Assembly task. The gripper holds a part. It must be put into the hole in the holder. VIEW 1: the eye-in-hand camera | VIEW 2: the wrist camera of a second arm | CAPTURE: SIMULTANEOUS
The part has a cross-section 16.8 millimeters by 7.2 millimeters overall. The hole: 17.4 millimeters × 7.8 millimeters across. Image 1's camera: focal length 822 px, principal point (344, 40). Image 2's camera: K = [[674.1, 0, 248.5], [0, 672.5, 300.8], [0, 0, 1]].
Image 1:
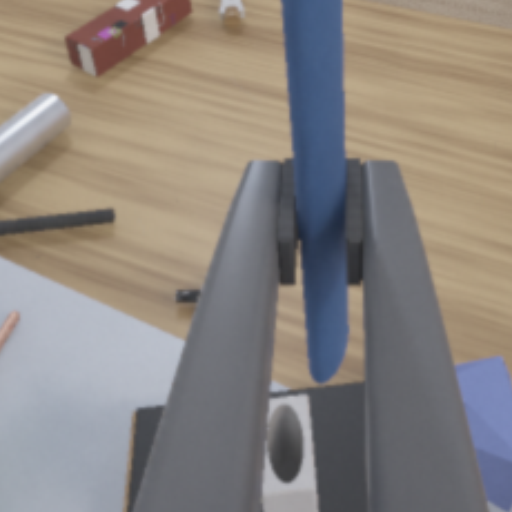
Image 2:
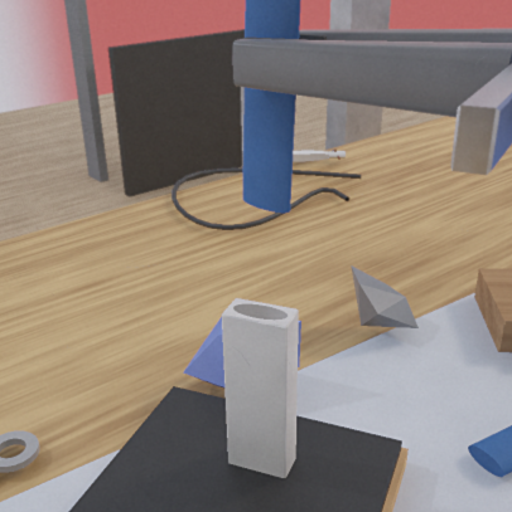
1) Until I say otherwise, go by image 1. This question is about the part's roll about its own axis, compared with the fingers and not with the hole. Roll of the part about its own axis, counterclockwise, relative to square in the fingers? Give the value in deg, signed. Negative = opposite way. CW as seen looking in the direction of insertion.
-11
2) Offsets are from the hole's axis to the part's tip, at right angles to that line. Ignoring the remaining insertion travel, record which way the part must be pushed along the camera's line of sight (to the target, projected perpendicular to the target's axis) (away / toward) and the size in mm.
Toward, 1.9 mm
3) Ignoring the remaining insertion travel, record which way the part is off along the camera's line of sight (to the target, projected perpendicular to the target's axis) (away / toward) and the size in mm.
Away, 1.9 mm
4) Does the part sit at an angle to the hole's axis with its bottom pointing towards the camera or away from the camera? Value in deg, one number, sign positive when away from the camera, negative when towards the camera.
2
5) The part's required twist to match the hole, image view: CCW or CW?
CCW
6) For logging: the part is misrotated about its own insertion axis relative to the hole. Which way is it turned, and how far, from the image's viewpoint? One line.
clockwise 18 degrees
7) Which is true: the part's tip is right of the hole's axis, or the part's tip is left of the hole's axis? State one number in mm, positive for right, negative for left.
10.2
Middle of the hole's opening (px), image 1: (285, 442)
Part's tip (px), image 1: (328, 343)
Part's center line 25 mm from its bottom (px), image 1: (325, 262)
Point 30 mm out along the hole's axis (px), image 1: (276, 357)
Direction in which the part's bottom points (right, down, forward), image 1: [0.01, 0.79, 0.61]
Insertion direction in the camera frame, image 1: [0.02, 0.81, 0.58]
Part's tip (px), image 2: (266, 204)
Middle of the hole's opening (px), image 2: (260, 311)
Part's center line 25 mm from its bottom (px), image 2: (268, 118)
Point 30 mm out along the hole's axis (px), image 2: (258, 218)
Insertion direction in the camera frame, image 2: [0.02, 0.87, 0.49]
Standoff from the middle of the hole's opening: 30.0 mm
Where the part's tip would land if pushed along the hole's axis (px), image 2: (266, 295)
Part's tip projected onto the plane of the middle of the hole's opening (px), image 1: (332, 428)
